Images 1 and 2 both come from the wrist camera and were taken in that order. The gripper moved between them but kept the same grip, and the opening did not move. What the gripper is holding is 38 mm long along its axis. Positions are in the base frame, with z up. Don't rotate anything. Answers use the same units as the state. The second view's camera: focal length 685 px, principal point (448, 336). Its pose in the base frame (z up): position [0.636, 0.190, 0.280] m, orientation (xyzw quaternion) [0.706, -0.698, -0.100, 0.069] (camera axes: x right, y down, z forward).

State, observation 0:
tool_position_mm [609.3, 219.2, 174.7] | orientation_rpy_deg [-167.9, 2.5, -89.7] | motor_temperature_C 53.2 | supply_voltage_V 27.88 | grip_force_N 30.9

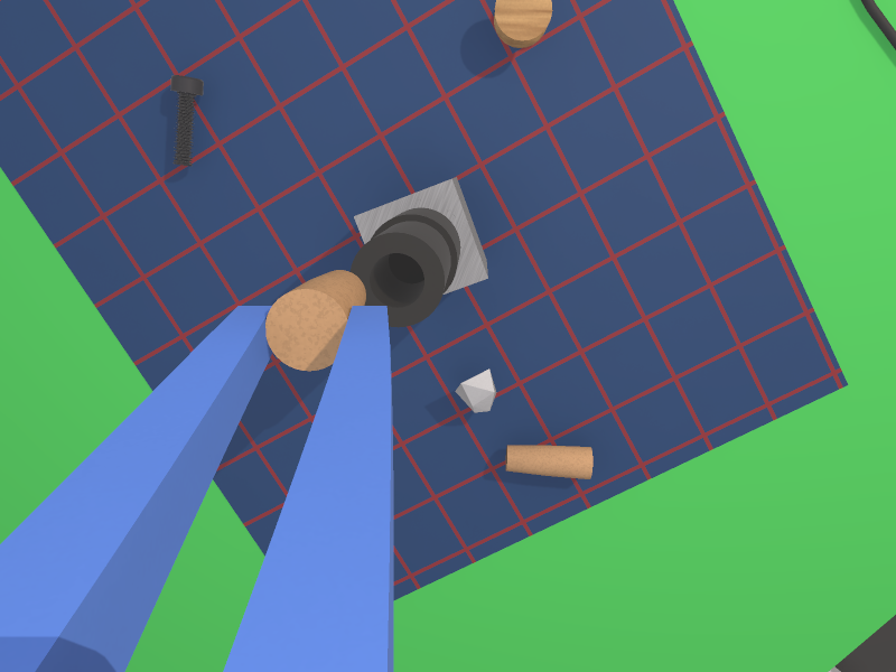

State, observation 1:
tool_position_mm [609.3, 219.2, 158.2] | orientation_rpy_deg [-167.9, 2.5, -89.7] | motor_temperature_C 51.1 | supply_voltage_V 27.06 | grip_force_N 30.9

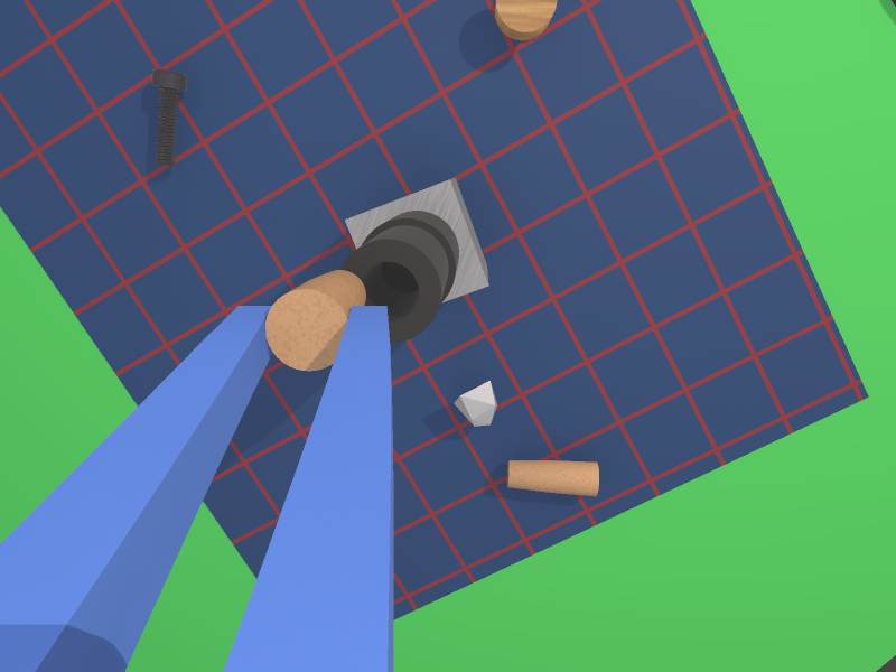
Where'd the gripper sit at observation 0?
[609.3, 219.2, 174.7]

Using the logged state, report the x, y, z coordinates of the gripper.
[609.3, 219.2, 158.2]

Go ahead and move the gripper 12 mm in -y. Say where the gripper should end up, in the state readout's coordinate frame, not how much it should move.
[609.3, 207.2, 158.2]
